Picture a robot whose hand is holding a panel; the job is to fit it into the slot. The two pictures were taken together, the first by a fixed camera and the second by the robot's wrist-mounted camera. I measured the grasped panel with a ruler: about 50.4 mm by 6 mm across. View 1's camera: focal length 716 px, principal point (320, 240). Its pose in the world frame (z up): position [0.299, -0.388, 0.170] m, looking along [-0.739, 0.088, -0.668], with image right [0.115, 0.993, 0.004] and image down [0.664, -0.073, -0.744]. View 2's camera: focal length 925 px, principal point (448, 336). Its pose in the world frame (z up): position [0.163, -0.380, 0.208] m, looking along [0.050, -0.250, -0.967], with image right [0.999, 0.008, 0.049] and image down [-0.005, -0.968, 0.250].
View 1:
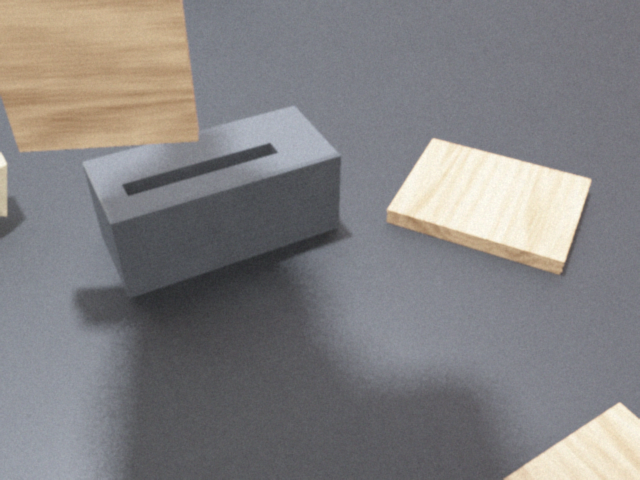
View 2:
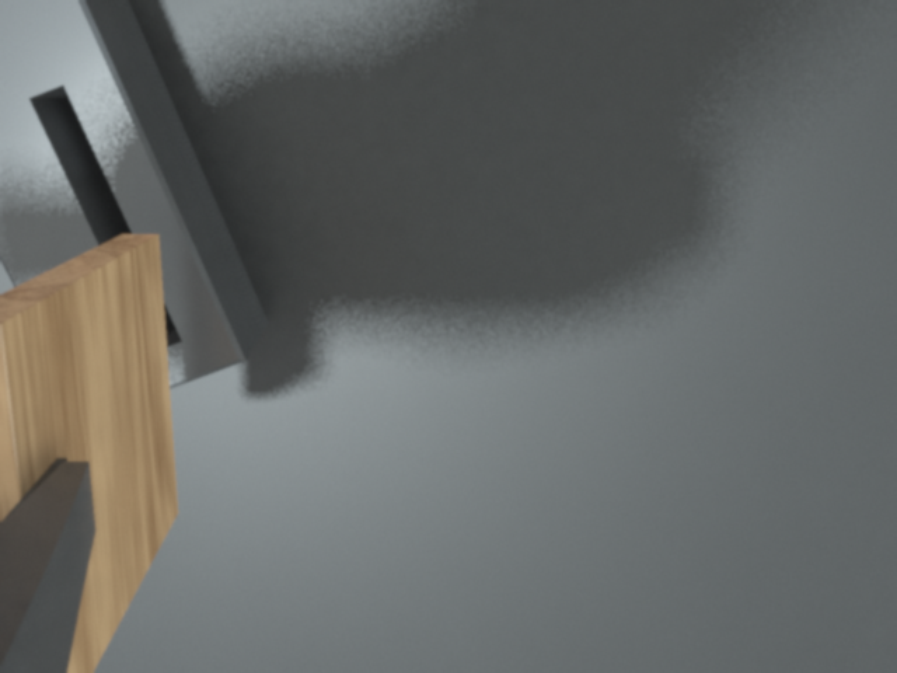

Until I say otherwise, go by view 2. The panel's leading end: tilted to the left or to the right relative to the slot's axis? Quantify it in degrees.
0 degrees

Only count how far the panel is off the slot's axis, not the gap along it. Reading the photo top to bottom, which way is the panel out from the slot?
Toward the bottom

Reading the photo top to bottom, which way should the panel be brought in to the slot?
Toward the top

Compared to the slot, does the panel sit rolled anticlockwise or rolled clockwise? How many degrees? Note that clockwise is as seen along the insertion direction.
21 degrees clockwise

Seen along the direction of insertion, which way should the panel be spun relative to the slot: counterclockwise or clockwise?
It should be spun counterclockwise.
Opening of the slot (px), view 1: (202, 168)
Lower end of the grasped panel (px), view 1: (111, 141)
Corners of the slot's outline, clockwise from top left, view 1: (121, 184), (270, 142), (278, 152), (127, 196)
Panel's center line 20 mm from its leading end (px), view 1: (97, 79)
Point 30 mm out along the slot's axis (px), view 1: (191, 85)
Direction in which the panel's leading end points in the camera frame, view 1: [0.00, 0.74, 0.67]
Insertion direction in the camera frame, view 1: [0.00, 0.74, 0.67]
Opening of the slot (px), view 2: (108, 224)
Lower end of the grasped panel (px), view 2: (151, 378)
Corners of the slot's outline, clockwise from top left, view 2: (28, 98), (63, 84), (182, 341), (150, 353)
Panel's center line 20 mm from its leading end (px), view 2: (117, 417)
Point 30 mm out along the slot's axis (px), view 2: (49, 250)
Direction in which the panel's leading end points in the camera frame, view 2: [-0.05, -0.25, 0.97]
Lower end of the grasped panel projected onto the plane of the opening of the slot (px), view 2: (178, 348)
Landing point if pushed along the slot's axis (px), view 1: (123, 195)
